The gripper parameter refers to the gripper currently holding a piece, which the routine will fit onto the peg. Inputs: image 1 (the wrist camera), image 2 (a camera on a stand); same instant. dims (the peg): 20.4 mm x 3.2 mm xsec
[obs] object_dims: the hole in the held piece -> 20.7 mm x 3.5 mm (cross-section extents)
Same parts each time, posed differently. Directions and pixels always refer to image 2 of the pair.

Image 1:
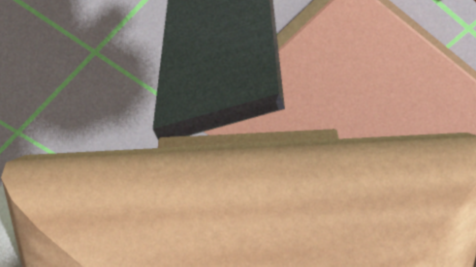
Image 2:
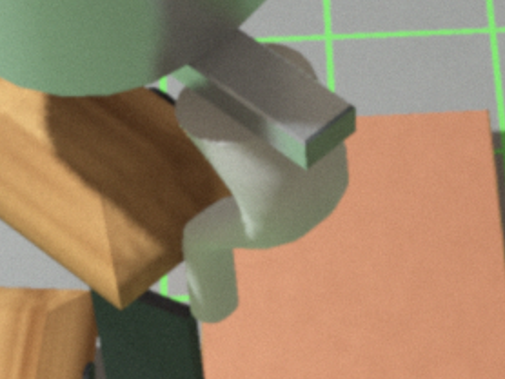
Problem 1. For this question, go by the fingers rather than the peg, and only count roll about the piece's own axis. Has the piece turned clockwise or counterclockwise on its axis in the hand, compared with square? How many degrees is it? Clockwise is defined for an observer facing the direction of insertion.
0°

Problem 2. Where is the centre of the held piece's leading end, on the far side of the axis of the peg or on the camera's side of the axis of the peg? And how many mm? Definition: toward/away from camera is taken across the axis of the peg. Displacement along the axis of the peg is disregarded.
Far side, 1.8 mm
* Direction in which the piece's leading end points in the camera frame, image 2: [-0.03, 0.58, 0.82]

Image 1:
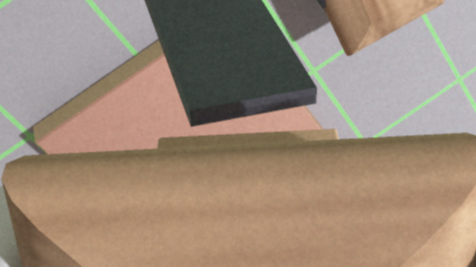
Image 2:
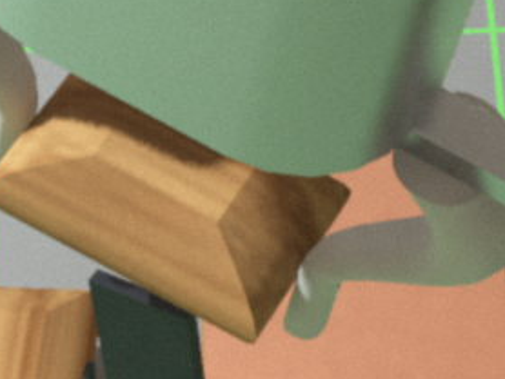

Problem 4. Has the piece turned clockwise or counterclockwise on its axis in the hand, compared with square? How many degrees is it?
0°

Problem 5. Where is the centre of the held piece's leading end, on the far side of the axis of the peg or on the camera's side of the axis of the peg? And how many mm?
Camera's side, 4.1 mm
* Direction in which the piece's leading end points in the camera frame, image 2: [-0.26, 0.49, 0.83]

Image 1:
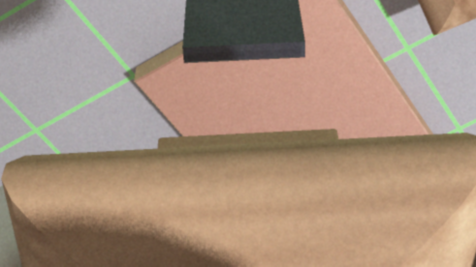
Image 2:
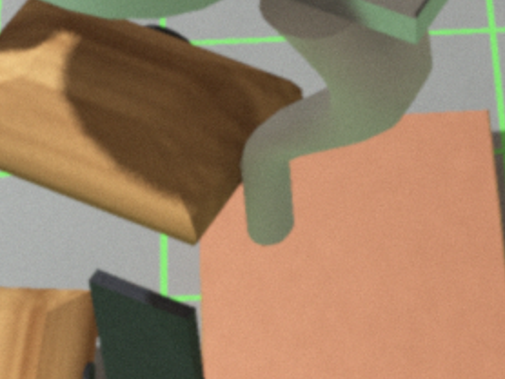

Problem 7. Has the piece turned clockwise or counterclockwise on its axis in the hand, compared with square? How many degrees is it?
0°

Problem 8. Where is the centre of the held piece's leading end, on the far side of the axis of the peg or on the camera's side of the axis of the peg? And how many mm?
0.0 mm
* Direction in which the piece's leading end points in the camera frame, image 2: [-0.03, 0.58, 0.81]

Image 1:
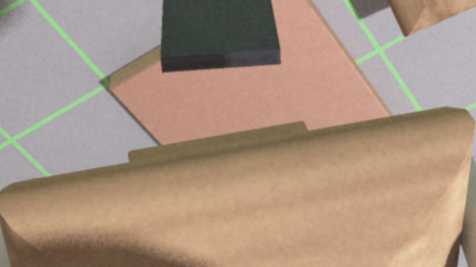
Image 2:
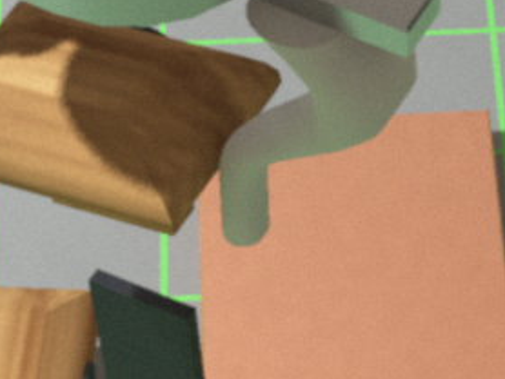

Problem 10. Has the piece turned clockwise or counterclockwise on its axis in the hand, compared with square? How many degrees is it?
0°

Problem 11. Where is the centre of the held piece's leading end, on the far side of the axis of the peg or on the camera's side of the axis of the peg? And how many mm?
Camera's side, 3.0 mm
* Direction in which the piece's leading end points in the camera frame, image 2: [0.10, 0.62, 0.77]
